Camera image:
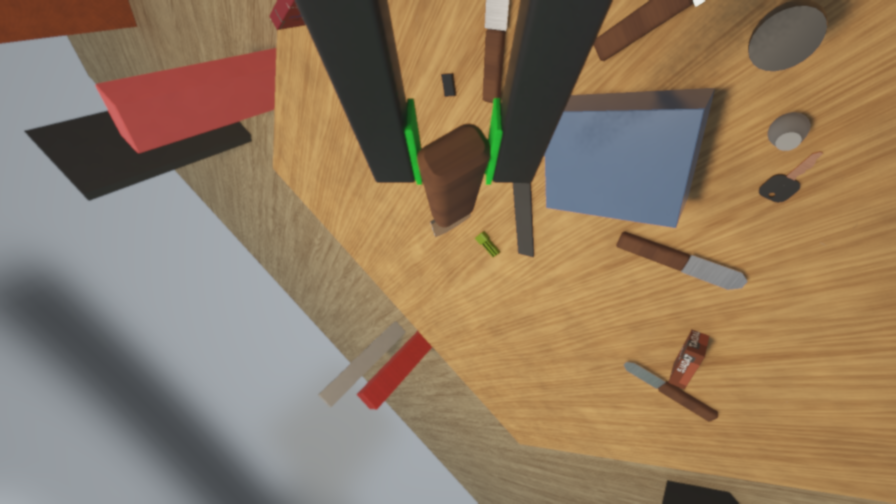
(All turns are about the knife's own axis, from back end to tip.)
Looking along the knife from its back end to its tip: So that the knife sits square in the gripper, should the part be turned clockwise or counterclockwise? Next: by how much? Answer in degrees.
clockwise, 31 degrees
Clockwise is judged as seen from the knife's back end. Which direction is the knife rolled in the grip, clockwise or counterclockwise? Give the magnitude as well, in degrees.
counterclockwise, 31 degrees
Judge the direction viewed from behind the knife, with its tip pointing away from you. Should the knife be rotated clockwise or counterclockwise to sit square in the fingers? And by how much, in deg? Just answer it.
clockwise, 31 degrees
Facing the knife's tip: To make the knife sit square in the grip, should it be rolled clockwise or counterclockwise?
counterclockwise
